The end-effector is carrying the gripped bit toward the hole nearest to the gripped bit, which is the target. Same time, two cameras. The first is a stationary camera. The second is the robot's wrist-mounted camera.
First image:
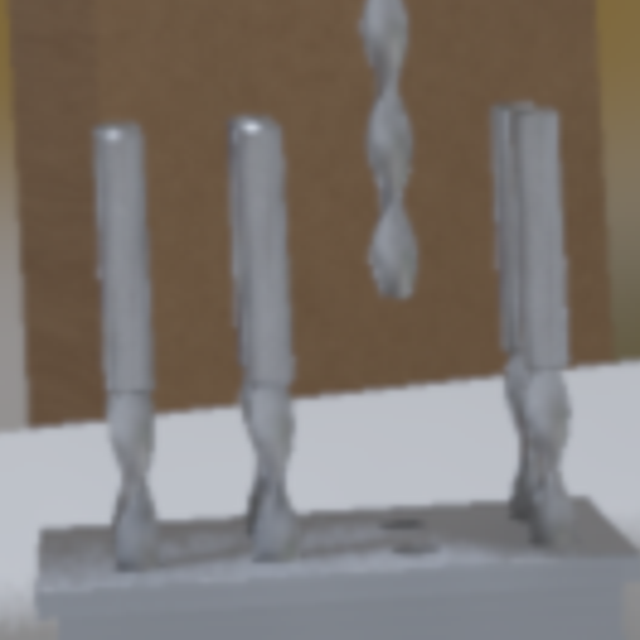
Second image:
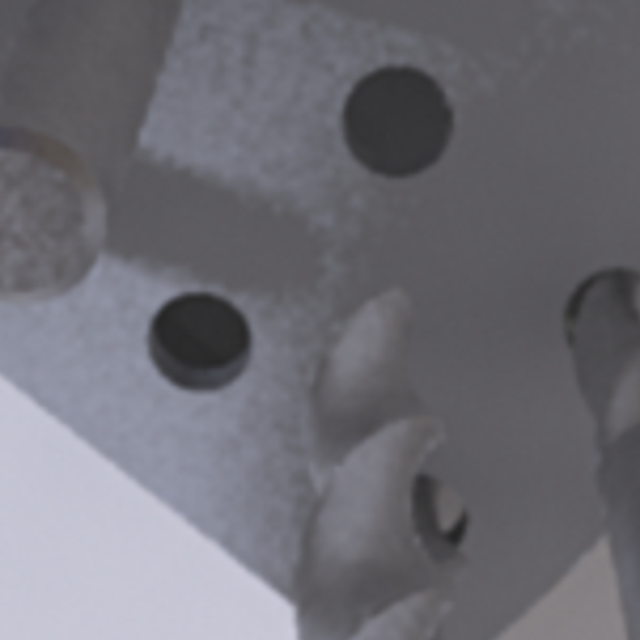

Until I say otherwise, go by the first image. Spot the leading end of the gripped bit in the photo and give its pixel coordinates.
(395, 295)
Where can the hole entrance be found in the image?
(401, 524)
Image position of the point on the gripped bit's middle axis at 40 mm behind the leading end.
(386, 67)
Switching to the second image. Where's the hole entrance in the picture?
(397, 122)
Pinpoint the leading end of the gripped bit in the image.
(377, 348)
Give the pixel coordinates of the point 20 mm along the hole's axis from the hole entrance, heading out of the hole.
(398, 203)
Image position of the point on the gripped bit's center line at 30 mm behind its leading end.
(376, 574)
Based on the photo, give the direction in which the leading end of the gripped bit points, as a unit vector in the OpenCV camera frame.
[0.02, -0.53, 0.85]
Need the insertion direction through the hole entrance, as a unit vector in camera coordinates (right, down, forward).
[0.02, -0.52, 0.85]
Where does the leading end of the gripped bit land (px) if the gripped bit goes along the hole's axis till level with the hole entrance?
(379, 155)
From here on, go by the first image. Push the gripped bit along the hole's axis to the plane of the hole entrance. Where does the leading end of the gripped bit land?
(406, 527)
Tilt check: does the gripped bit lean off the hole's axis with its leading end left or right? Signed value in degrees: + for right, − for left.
0
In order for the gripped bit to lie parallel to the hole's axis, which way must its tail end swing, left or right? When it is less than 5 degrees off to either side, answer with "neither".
neither
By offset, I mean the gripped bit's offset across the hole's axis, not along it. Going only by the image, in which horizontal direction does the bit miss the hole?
Rightward
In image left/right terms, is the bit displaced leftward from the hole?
No
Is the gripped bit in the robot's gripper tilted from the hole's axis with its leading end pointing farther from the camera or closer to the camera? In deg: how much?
0 degrees
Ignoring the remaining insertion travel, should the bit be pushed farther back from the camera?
Yes.
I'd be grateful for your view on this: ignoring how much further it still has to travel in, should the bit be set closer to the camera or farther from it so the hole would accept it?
farther
